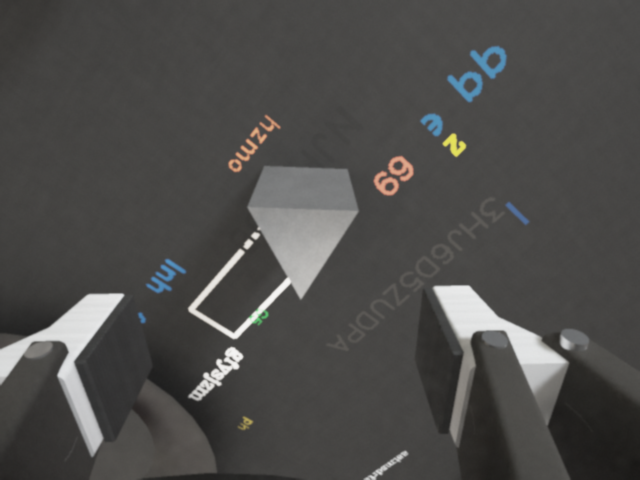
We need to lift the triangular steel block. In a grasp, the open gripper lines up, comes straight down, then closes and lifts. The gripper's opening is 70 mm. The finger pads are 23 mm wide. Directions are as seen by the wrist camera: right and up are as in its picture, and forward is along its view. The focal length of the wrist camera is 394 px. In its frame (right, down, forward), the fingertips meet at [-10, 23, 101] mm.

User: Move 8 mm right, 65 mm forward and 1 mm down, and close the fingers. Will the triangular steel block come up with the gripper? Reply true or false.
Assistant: false
